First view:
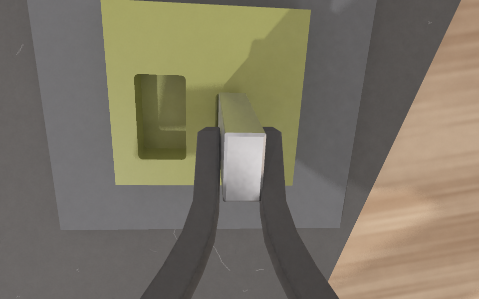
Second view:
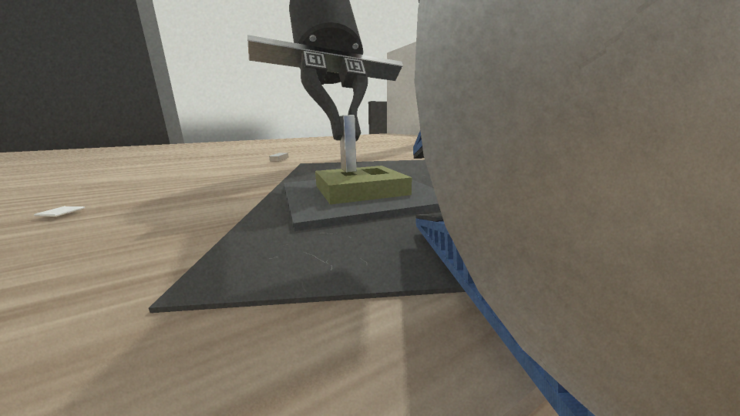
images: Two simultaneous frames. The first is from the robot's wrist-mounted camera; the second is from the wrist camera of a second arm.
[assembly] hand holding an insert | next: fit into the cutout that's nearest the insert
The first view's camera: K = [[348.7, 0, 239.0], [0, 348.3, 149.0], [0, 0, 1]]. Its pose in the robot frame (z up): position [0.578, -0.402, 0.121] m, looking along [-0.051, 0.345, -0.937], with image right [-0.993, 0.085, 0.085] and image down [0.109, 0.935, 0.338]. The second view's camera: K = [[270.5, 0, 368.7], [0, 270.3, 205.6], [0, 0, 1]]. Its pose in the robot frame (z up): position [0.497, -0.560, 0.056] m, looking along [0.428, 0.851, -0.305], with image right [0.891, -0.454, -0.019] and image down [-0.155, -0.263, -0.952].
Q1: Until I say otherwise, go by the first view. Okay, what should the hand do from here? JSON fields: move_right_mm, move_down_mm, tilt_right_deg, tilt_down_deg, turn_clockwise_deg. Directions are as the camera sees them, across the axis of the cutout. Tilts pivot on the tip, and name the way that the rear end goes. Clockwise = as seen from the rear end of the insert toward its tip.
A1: {"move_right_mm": -0.2, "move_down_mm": 1.8, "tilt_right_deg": 0, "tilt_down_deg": -1, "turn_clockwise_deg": 0}
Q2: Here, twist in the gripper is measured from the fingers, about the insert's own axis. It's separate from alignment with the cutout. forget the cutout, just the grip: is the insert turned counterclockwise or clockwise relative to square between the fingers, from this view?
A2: clockwise
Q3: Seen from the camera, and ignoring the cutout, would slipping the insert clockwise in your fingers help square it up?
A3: No
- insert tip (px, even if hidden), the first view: (231, 116)
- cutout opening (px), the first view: (230, 120)
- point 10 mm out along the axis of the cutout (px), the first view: (232, 129)
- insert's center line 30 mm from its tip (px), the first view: (240, 152)
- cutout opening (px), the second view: (348, 173)
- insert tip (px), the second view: (348, 170)
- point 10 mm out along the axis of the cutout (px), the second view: (347, 160)
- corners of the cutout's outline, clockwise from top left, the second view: (340, 172), (351, 171), (357, 174), (345, 175)
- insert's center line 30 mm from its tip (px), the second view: (346, 129)
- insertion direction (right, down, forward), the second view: [0.02, 0.95, 0.30]
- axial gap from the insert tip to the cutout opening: 2.2 mm
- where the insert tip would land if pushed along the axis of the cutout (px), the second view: (349, 173)
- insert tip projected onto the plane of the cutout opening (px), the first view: (231, 114)
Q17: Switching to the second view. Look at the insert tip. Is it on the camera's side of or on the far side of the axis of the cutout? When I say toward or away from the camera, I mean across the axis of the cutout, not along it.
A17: camera's side
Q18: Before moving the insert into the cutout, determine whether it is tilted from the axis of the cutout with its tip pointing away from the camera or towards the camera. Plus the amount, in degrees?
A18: towards, 1°
